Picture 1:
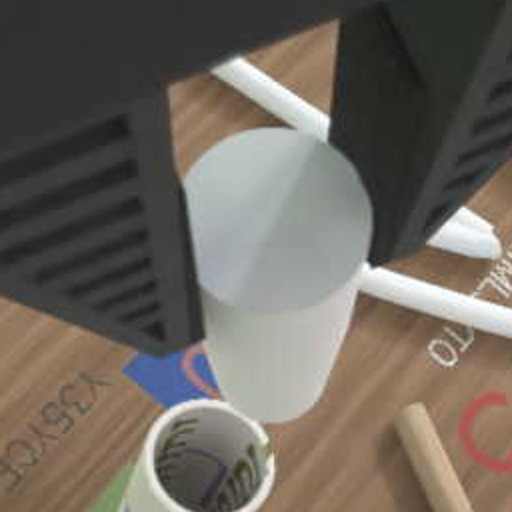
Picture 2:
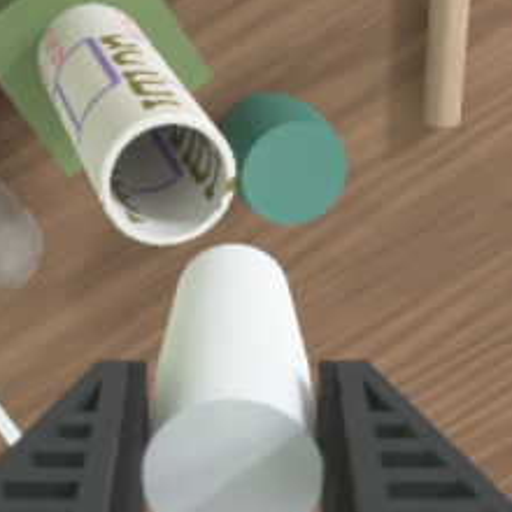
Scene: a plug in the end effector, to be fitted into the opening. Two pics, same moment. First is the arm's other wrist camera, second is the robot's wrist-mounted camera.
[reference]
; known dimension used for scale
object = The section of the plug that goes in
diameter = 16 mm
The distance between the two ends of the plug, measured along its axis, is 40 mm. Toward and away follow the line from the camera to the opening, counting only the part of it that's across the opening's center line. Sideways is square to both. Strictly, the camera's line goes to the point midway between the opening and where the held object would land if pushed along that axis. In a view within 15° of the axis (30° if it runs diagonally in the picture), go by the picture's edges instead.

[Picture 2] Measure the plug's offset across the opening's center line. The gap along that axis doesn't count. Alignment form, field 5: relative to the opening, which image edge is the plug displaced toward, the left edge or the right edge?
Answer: Left edge
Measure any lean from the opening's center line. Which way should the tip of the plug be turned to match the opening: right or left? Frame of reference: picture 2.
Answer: Left
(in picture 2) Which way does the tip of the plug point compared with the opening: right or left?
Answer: Right
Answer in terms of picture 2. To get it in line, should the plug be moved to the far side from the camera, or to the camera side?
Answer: To the camera side, 1.1 mm.
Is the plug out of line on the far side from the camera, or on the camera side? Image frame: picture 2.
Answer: On the far side from the camera, 1.1 mm.
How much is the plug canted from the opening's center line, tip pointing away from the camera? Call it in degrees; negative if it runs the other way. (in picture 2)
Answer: 7
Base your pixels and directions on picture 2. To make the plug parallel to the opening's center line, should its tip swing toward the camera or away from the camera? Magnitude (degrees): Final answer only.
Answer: Toward, 7°
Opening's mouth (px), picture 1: (210, 460)
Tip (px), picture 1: (271, 369)
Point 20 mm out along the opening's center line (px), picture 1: (238, 409)
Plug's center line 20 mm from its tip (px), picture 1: (271, 307)
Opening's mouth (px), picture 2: (169, 181)
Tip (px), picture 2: (232, 295)
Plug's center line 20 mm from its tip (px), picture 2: (232, 375)
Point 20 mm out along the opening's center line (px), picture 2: (202, 234)
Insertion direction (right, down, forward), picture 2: [-0.25, -0.43, 0.87]
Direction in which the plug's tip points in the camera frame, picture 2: [0.00, -0.44, 0.90]
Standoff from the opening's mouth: 35.9 mm
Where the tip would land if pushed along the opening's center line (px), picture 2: (168, 190)
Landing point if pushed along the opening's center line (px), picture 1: (213, 468)
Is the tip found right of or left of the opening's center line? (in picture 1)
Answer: Right
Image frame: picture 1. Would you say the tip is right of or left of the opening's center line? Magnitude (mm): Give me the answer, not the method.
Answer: Right, 1.0 mm
